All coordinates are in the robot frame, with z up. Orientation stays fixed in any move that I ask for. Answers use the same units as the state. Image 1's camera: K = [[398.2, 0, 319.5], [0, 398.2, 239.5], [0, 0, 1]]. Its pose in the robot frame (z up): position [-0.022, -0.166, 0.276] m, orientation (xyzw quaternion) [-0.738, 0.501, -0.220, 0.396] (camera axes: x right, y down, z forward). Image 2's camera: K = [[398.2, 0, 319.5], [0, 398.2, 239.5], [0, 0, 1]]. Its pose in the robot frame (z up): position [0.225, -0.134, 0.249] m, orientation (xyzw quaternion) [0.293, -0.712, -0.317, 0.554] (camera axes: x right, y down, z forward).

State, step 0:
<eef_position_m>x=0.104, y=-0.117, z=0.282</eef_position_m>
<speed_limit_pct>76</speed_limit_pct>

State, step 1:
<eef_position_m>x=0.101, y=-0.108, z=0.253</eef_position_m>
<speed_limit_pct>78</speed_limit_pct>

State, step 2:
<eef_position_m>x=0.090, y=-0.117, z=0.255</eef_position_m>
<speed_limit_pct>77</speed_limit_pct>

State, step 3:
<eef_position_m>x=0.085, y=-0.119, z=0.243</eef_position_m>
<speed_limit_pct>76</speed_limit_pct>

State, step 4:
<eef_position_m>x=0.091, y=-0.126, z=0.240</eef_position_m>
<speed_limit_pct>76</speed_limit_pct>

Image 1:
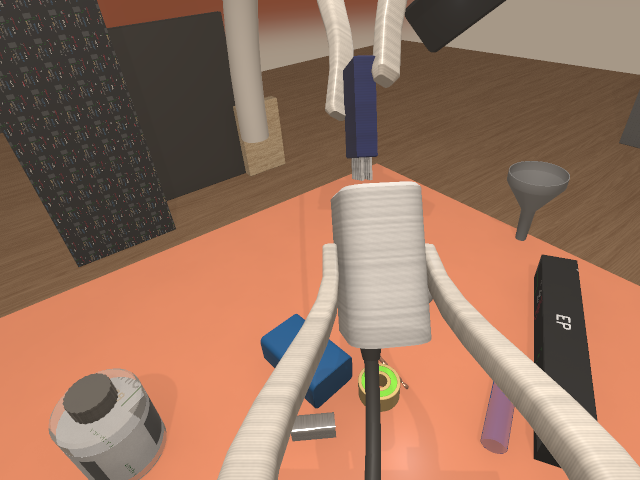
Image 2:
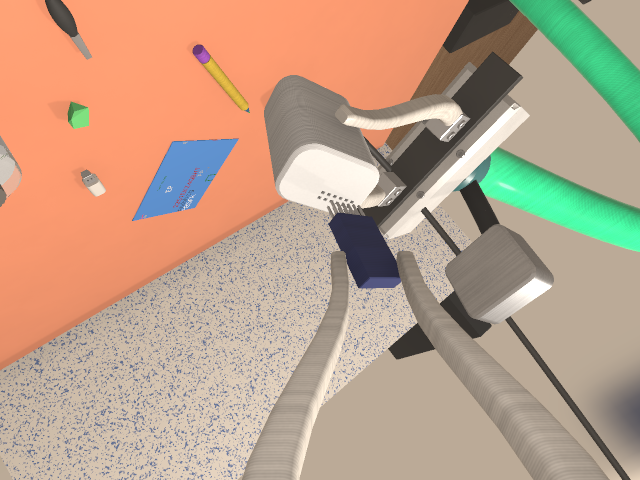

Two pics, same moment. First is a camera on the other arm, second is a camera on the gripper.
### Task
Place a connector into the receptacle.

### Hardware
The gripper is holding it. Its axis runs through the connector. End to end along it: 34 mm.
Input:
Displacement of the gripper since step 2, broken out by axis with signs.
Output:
x=0.001, y=-0.009, z=-0.015
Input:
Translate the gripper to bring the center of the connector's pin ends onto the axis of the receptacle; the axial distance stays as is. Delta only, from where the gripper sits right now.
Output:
x=0.002, y=0.001, z=-0.002
